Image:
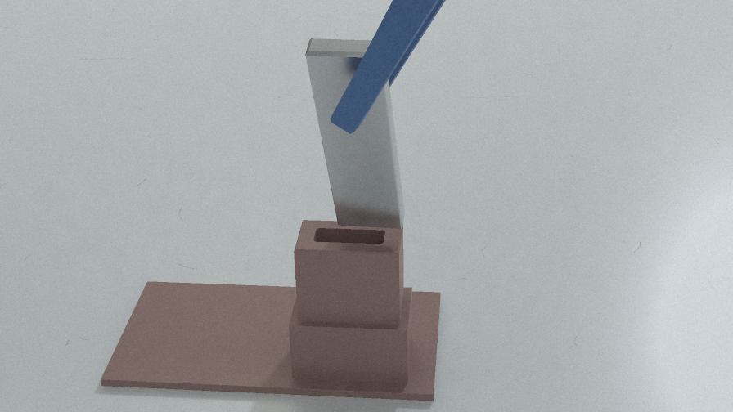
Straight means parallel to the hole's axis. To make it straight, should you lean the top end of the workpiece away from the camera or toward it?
away
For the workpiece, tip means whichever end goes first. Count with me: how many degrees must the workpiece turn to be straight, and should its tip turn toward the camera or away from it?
20 degrees, toward the camera.
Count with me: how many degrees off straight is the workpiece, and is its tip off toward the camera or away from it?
20 degrees, away from the camera.
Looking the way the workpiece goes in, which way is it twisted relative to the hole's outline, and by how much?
Clockwise, 5°
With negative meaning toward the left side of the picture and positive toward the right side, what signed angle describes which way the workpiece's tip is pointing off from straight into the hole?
+5°
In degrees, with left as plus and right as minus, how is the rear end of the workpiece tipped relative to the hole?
+5°
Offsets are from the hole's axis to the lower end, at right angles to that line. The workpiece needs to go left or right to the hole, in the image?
Left
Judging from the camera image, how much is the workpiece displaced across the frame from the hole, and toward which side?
5.3 mm toward the right
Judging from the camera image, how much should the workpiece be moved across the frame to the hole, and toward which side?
5.3 mm toward the left
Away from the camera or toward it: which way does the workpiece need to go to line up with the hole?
toward
